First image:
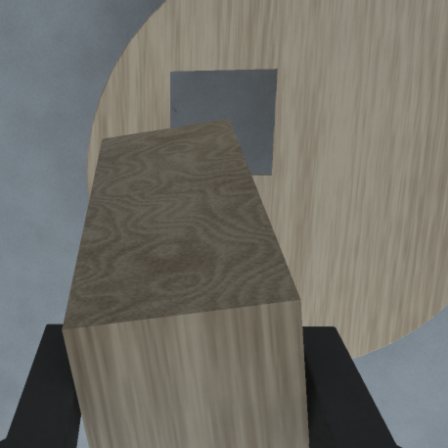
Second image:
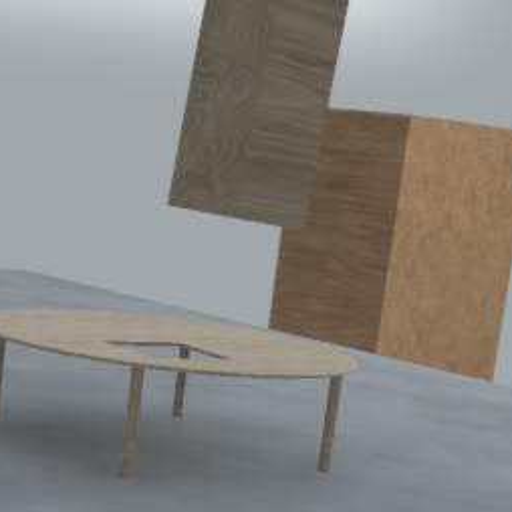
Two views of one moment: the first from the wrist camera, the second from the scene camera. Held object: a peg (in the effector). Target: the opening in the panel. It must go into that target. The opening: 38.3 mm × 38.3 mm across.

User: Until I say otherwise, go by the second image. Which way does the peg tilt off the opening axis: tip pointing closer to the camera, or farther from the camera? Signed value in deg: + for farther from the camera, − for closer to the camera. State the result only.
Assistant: -3
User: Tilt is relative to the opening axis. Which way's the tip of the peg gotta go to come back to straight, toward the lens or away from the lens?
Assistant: Away
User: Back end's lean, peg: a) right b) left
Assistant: a
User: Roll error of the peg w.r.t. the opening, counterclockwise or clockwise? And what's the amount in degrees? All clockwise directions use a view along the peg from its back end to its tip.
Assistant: 8 degrees counterclockwise
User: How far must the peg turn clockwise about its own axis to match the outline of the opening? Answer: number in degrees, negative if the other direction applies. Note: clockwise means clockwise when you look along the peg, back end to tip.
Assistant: 8
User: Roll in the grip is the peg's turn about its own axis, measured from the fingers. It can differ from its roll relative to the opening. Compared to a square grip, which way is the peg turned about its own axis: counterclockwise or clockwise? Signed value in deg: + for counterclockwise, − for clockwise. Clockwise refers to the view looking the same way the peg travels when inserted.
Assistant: 9
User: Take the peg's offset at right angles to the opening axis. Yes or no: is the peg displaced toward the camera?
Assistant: Yes
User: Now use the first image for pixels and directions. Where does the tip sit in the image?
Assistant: [173, 189]
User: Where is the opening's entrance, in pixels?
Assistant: [222, 124]
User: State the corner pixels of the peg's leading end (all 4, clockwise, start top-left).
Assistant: [102, 138], [229, 118], [240, 237], [122, 253]
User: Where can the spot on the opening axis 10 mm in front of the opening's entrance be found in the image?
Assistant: [224, 129]
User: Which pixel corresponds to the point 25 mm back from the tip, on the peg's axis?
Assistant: [176, 219]
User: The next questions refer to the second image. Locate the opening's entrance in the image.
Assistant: [167, 350]
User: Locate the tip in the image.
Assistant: [234, 217]
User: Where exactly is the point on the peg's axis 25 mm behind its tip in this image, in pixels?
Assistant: [247, 152]
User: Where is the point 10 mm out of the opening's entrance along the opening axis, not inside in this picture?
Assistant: [170, 325]
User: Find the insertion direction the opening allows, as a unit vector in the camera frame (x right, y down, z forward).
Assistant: [-0.11, 0.97, 0.21]
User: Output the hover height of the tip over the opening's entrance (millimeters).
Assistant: 55.3
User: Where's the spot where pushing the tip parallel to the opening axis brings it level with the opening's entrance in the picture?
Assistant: [216, 359]
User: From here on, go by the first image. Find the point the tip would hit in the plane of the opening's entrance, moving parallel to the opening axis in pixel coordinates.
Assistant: [169, 153]
